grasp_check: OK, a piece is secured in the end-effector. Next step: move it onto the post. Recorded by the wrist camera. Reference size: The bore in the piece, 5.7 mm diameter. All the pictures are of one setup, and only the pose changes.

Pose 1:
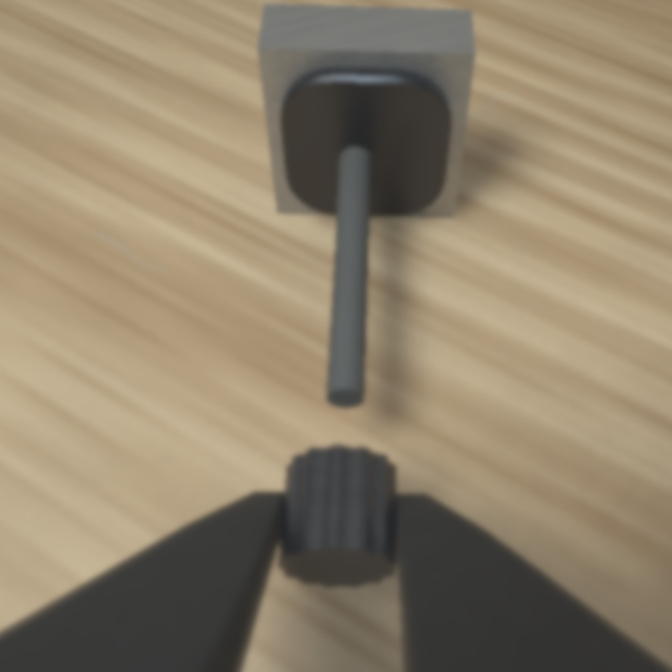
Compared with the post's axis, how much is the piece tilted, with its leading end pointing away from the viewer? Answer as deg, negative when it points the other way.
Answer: 0
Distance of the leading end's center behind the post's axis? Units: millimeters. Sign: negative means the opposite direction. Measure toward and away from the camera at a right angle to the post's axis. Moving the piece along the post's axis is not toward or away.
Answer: 0.0

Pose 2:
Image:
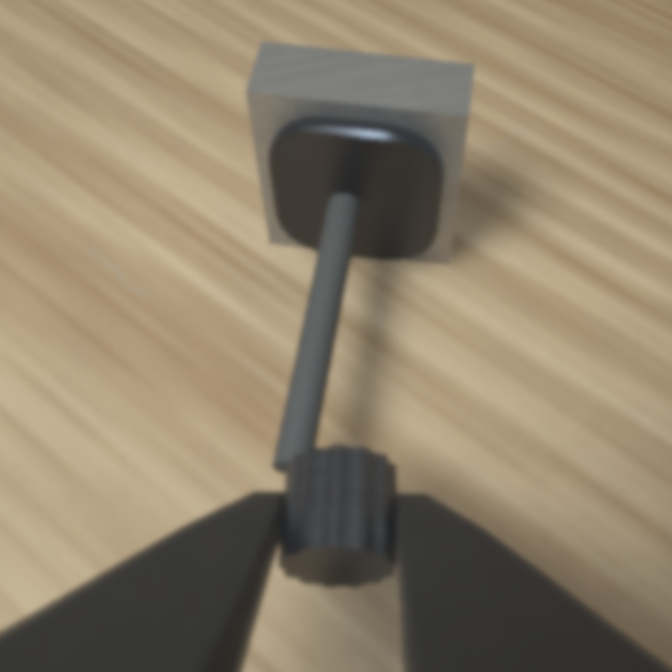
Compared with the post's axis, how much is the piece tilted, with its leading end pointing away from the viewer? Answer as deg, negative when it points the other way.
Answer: 4
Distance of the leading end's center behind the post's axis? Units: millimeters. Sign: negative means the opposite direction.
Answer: -5.6

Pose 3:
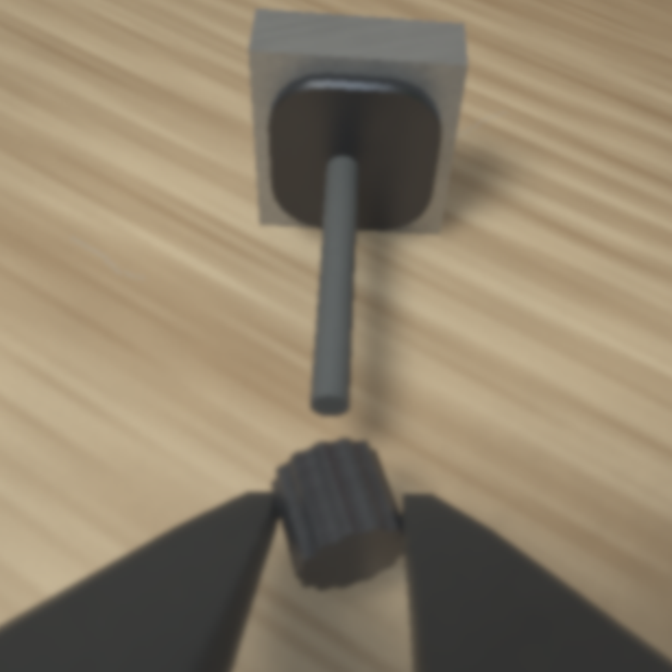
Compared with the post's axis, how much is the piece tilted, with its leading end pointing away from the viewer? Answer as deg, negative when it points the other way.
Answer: 4
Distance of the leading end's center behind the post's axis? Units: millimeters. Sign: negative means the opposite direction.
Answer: 3.5

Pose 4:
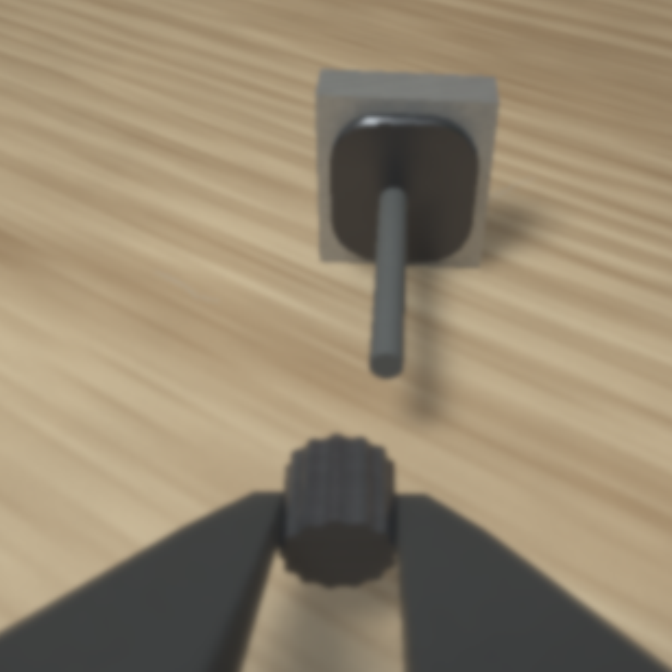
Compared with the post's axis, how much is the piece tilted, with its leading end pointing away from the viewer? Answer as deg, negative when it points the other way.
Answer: -1
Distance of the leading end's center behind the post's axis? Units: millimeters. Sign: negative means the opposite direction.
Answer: -0.1

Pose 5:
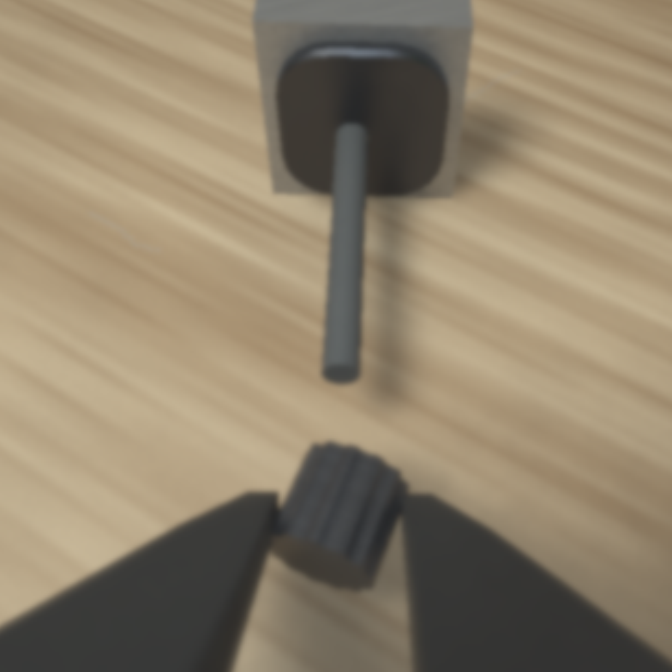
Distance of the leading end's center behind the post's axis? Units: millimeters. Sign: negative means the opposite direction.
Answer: 3.4

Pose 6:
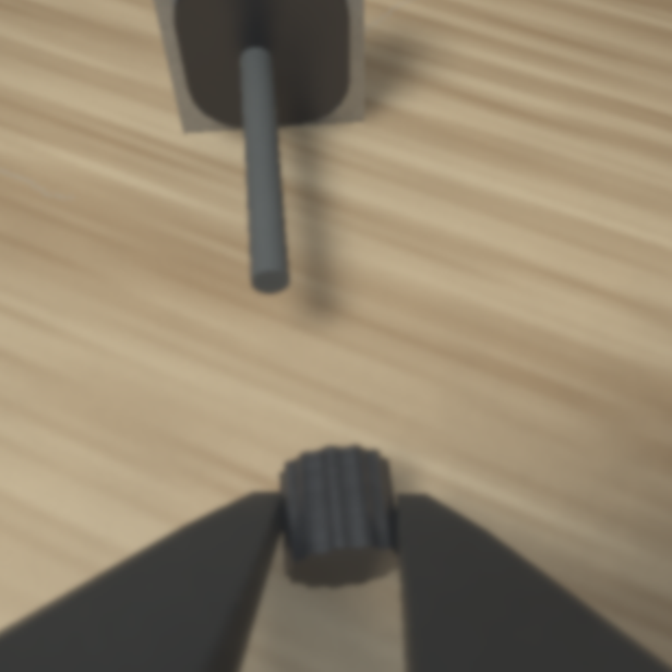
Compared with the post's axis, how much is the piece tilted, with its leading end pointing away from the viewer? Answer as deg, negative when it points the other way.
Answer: 0
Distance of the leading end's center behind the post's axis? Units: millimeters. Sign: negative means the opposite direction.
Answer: 9.8

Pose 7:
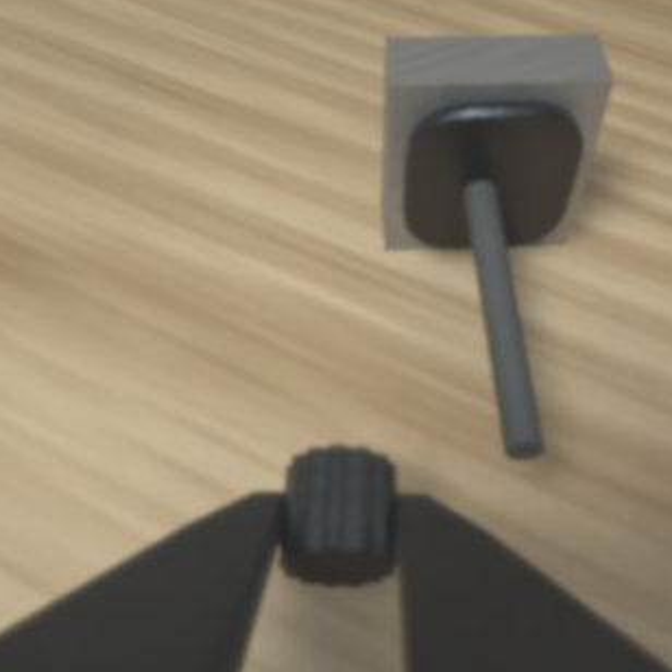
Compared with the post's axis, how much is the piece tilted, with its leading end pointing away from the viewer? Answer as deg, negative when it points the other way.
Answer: 0

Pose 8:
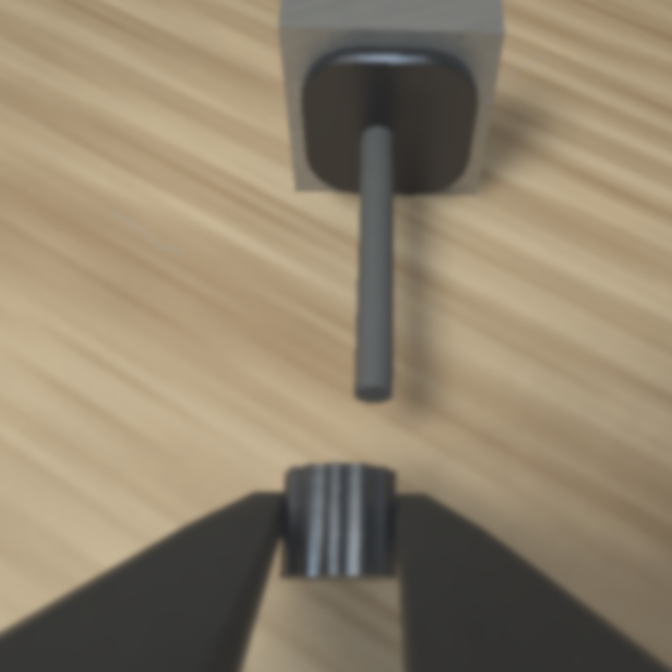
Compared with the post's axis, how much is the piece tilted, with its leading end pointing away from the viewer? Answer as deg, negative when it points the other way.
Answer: -12
